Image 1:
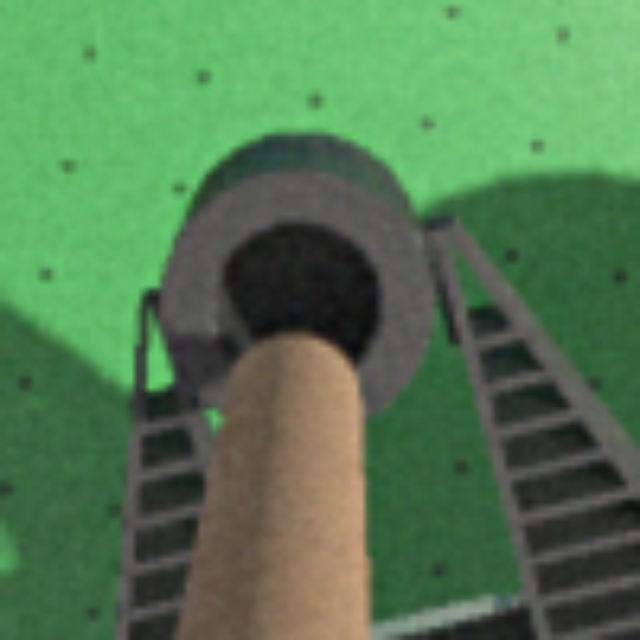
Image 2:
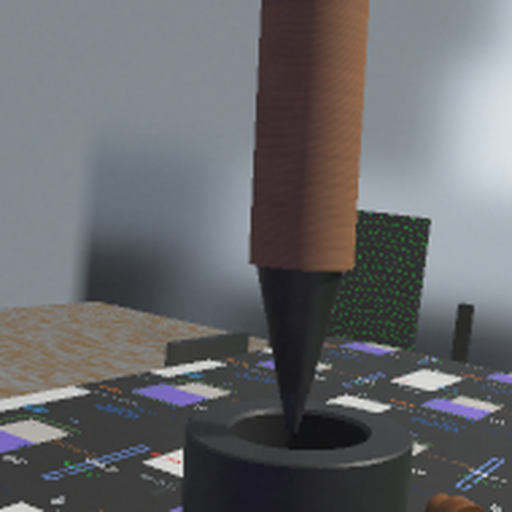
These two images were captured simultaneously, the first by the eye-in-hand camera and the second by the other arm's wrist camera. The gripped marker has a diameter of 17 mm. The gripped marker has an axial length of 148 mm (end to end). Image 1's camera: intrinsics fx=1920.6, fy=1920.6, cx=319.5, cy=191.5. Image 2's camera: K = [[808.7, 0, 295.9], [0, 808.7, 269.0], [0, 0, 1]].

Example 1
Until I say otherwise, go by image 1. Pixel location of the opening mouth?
(296, 306)
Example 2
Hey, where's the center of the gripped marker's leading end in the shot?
(297, 343)
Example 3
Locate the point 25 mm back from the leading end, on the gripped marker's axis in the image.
(293, 394)
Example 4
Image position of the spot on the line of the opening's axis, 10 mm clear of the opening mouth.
(294, 324)
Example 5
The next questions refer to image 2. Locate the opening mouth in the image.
(299, 427)
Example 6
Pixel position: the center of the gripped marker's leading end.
(292, 431)
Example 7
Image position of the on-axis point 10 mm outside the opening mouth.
(302, 369)
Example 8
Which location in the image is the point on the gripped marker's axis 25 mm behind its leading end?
(300, 280)
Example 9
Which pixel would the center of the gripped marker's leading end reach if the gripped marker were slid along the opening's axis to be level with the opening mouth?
(291, 435)
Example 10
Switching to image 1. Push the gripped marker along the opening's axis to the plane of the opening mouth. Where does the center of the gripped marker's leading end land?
(297, 342)
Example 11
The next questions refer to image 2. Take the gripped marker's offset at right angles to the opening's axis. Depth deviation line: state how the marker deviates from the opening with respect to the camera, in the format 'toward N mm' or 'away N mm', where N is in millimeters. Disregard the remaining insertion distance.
toward 5.0 mm
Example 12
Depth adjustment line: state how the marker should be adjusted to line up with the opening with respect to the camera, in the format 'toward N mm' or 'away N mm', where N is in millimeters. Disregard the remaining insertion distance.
away 5.0 mm
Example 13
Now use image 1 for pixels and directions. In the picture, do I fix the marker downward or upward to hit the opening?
Fix it upward in the picture.
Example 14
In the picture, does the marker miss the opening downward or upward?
It misses downward in the picture.
